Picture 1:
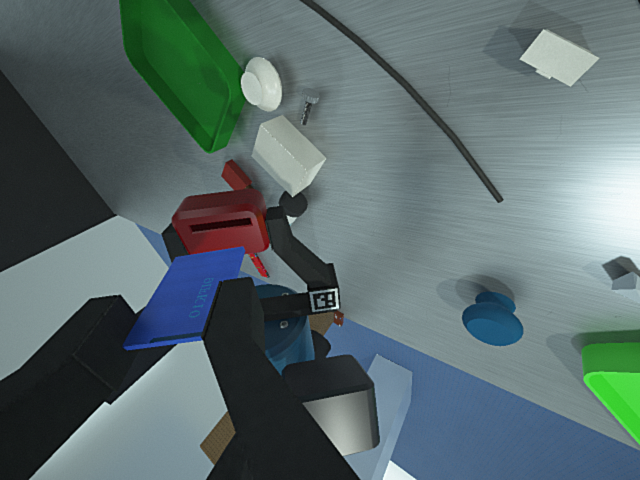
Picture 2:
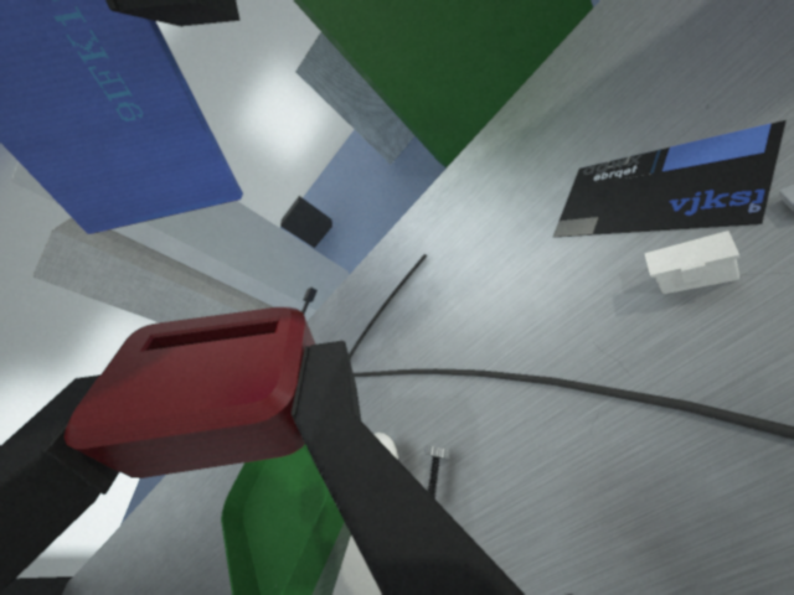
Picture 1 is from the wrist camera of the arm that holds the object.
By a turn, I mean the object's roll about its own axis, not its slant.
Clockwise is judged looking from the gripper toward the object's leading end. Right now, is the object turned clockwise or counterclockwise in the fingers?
Counterclockwise

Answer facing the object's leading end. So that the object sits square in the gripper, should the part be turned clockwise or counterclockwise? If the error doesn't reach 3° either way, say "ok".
Counterclockwise
